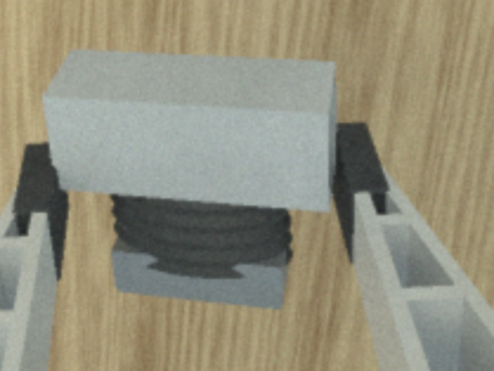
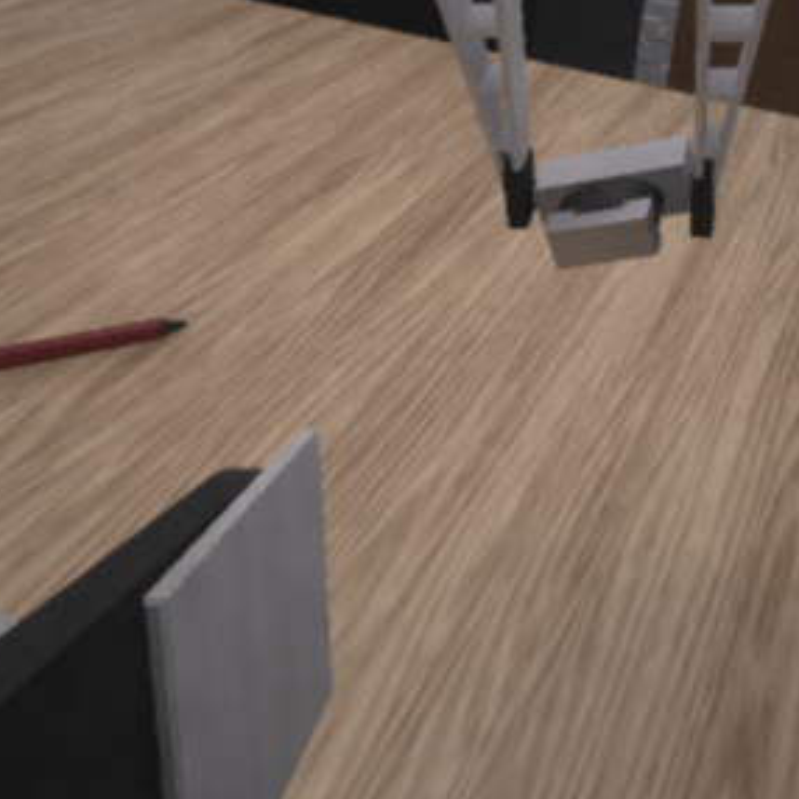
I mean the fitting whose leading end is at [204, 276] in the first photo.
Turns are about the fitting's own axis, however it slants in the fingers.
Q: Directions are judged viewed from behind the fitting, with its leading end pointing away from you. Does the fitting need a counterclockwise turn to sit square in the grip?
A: yes
